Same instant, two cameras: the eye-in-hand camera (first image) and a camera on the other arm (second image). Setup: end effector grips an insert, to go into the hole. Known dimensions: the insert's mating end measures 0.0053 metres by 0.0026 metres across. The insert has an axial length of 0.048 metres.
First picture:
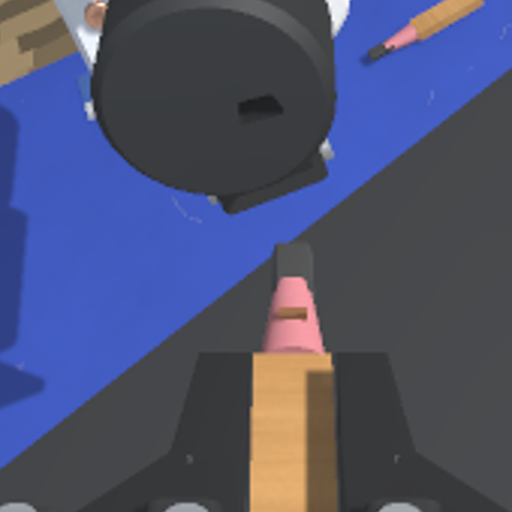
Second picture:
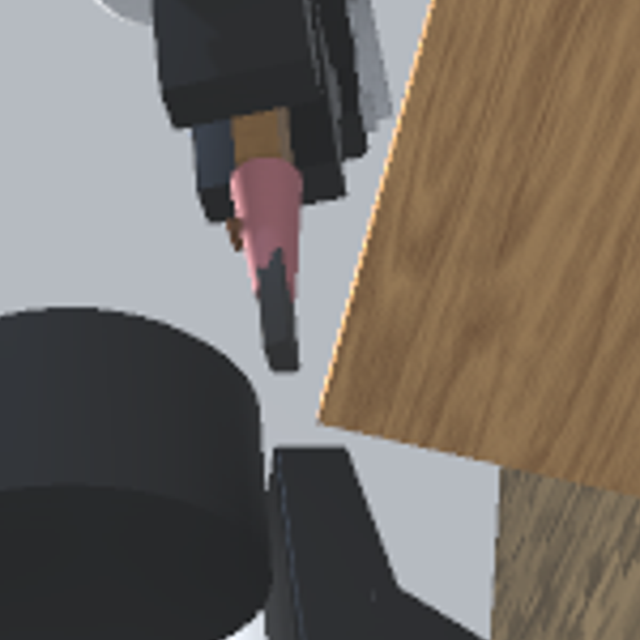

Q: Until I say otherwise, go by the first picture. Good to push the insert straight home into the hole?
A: No. Twist the insert 17° counterclockwise, as seen from its back end. Move the insert 4.4 mm left and 15.3 mm to the near side. Then push it straight in.
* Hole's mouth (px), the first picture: (258,109)
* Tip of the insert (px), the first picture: (292,249)
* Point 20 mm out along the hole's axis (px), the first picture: (254,215)
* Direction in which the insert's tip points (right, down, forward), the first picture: [-0.01, -0.68, 0.73]
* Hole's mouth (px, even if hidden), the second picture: (95,443)
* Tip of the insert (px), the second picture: (280,357)
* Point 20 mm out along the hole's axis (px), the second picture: (95,255)
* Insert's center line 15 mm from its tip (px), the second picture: (269,223)
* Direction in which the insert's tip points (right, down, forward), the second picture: [0.01, 0.81, -0.59]
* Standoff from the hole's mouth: 8.3 mm
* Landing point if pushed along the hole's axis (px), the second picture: (287,440)
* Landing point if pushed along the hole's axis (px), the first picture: (291,206)
